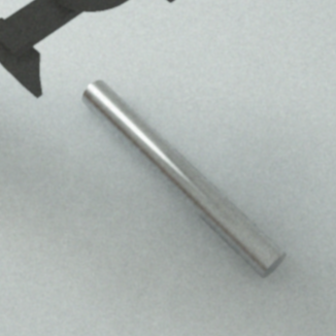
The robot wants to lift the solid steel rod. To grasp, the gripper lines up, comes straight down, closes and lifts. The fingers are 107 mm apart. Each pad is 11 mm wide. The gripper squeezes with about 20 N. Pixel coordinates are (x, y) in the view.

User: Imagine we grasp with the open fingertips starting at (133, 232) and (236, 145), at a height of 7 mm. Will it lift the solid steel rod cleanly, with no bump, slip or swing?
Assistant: Yes.
